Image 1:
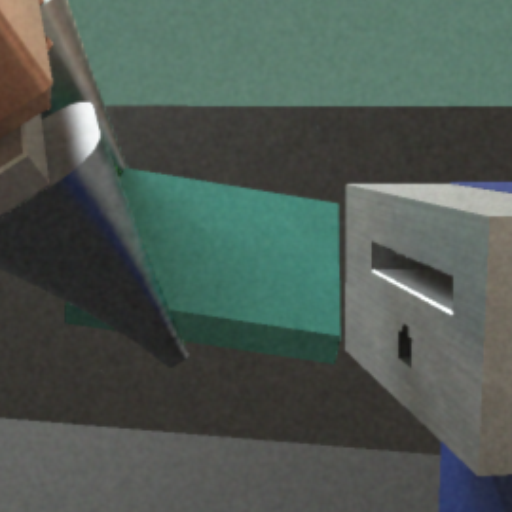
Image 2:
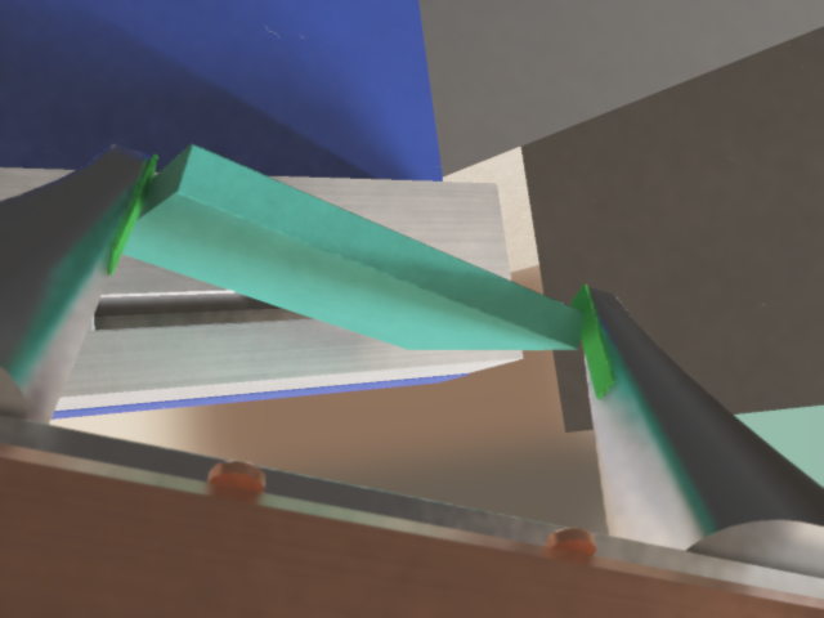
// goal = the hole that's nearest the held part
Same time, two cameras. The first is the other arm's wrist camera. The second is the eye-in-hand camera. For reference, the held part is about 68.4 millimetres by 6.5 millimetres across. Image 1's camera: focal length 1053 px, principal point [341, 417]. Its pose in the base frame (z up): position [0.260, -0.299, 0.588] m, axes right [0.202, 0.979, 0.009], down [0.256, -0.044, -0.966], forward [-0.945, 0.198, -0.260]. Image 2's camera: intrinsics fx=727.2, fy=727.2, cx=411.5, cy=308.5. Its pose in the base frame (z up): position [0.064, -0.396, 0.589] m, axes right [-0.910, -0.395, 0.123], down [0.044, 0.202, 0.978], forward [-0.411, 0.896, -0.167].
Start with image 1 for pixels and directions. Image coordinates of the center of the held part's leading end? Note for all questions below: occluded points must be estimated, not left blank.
[337, 274]
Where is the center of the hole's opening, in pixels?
[406, 273]
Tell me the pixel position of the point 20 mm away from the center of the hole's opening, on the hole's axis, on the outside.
[320, 274]
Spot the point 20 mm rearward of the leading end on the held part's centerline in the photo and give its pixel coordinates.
[248, 260]
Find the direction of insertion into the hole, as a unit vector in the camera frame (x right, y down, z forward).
[0.98, -0.04, 0.20]
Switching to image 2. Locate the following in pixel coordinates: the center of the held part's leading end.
[276, 289]
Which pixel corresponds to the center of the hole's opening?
[259, 306]
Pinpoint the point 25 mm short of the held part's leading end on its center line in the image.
[329, 279]
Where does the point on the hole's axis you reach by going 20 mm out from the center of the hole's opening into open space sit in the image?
[280, 285]
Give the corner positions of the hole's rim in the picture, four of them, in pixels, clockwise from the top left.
[92, 297], [398, 286], [401, 314], [94, 329]
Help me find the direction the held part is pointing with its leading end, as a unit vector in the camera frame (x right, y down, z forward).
[-0.53, 0.05, 0.85]
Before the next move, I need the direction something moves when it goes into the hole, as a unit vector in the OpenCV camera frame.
[-0.40, 0.20, 0.90]
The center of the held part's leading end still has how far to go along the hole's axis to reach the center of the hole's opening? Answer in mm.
16 mm
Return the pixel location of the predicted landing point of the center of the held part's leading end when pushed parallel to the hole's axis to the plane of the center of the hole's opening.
[259, 305]
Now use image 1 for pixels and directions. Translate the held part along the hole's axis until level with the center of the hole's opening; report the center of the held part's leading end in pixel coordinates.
[406, 273]
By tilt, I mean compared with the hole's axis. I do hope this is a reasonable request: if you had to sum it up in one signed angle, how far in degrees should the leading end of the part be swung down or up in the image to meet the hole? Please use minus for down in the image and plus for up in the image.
+10°
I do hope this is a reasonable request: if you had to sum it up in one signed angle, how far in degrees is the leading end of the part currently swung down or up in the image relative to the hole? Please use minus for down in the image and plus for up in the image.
-10°
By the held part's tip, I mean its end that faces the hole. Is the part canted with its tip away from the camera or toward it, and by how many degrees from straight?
Tip toward the camera, 7°
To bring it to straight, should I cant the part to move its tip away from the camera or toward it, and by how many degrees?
Tip away from the camera, 7°
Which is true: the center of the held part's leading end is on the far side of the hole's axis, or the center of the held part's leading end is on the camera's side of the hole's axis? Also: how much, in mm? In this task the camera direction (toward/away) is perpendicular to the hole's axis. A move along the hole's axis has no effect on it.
0 mm
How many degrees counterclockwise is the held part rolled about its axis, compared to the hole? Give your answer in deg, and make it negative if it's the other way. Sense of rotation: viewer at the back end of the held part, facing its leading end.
-19
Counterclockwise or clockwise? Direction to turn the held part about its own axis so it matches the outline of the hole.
Counterclockwise
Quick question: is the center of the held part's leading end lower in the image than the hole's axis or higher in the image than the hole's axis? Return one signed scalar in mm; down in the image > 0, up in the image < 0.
0
